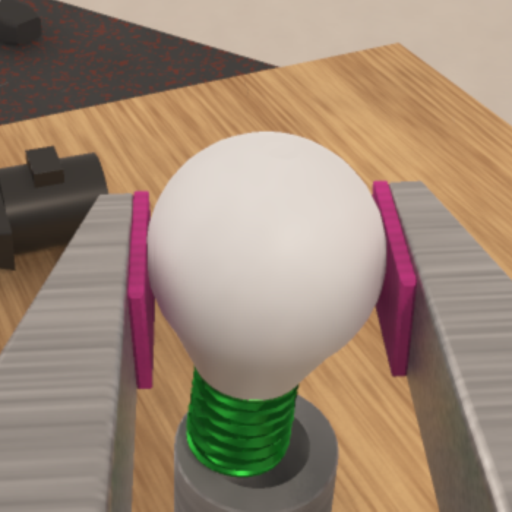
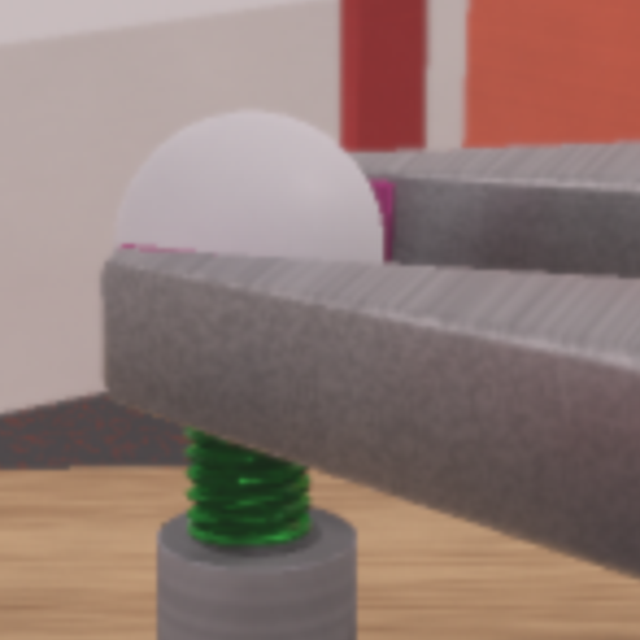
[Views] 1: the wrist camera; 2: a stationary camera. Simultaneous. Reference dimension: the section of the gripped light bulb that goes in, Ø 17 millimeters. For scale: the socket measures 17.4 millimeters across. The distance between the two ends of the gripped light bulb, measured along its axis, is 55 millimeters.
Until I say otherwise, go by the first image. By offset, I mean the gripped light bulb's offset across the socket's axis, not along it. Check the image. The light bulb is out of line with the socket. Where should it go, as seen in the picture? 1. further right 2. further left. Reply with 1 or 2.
1
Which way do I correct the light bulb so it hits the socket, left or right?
right
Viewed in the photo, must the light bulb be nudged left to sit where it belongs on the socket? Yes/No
No
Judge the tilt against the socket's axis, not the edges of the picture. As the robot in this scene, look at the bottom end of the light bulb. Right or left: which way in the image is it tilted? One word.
left
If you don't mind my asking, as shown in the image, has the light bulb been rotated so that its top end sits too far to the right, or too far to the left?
Its top end sits 4.4° too far to the right.
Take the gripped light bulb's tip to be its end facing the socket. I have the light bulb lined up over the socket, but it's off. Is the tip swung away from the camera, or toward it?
Toward the camera.
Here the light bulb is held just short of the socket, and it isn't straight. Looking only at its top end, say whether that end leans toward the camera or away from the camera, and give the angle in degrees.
Away from the camera, 2.6°
